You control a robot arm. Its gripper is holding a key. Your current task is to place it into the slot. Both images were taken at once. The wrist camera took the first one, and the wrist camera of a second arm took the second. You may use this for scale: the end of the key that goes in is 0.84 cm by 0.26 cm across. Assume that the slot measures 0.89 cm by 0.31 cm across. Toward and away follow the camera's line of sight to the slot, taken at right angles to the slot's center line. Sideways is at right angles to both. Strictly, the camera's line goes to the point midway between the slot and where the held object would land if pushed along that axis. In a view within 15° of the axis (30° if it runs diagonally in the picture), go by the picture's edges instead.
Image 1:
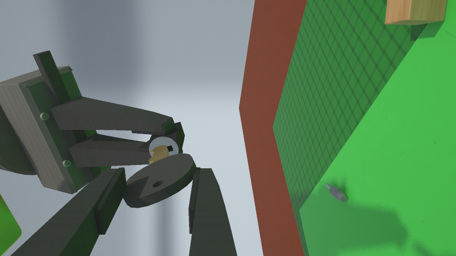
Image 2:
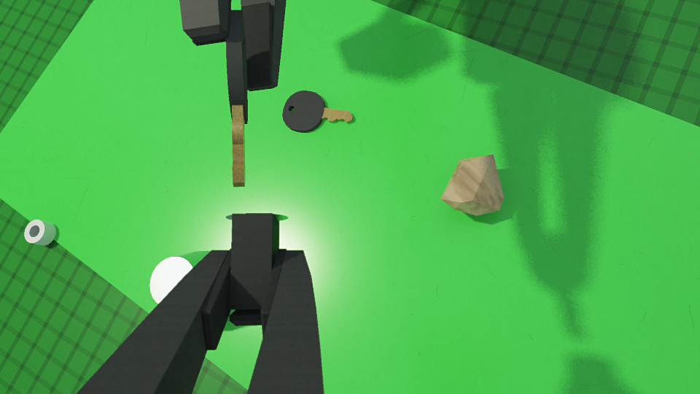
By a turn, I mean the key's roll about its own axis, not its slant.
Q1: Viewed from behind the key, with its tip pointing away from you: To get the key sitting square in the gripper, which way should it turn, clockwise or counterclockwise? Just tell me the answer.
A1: Clockwise
